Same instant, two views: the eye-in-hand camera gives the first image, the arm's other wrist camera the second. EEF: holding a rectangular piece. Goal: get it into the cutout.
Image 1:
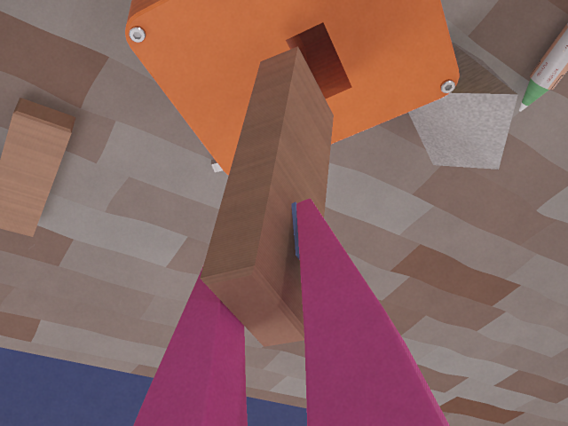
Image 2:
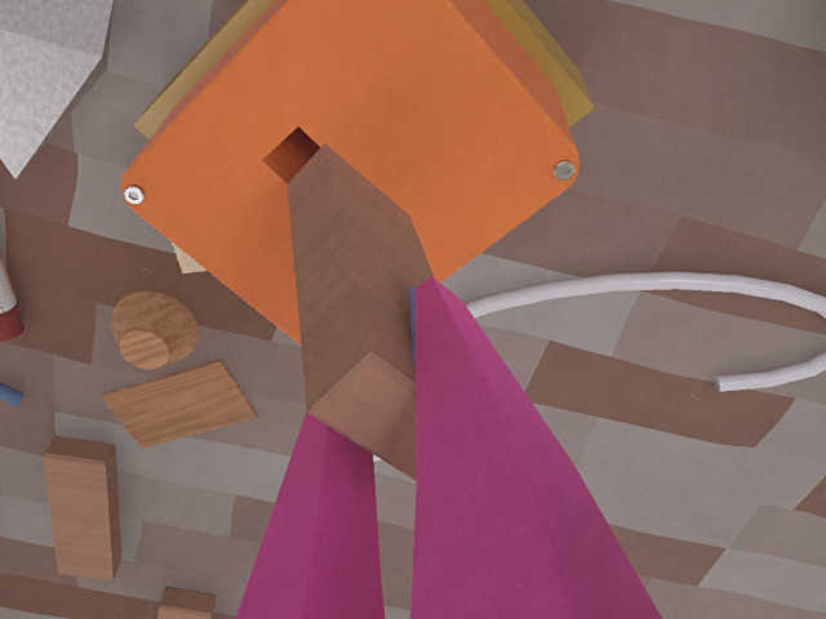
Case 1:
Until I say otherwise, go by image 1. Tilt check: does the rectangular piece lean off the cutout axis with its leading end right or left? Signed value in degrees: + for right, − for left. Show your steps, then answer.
Leading end at [298, 87]
50 mm back along its center line: [280, 190]
If it were straight, that would be at [319, 190]
The difference has a component of 38.1 px left
At about 3.7 px/mm, that's 38.1 / 3.7 = 10.3 mm
Its rear end leans asin(10.3 / 50) = 12° that way, so its leading end points right
=> 12
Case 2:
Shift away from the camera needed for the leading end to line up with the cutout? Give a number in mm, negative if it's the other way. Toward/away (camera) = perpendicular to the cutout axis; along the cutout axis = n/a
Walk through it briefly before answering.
Image 1: leading end at [298, 87], cutout at [320, 64]
Image 2: leading end at [349, 198], cutout at [320, 181]
Let g be the gap along the axis, d the offset away from image 1's camera, and s the offset to the right in image 1
s ≈ -8.9 mm
In image 1 it looks 5.0 mm out along the axis: 0.53 g + 0.85 d + 0.04 s = 5.0
In image 2 it looks 1.9 mm out along the axis: 0.46 g - 0.58 d + 0.67 s = 1.9
Solving: g = 14.0 mm, d = -2.4 mm
=> 2.4
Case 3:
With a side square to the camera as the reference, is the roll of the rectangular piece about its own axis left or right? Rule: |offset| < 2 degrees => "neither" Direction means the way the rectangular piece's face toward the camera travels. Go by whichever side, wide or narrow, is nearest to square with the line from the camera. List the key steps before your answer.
Across its leading end, its midline runs from [283, 92] to [313, 81]
Square to the camera, that would run from [282, 84] to [314, 90]
So it's rolled about 35° left
=> Left
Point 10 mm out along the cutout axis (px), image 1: [324, 80]
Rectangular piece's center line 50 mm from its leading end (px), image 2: [375, 301]
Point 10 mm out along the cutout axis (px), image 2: [315, 199]
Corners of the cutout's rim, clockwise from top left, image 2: [261, 160], [298, 126], [378, 202], [341, 233]
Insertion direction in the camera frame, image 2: [0.03, -0.58, 0.82]
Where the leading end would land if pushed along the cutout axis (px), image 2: [354, 173]
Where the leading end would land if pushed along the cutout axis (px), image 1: [294, 65]
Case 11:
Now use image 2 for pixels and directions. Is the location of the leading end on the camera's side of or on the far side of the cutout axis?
Camera's side
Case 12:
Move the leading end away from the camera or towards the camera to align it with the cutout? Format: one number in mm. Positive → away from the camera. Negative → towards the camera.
4.8
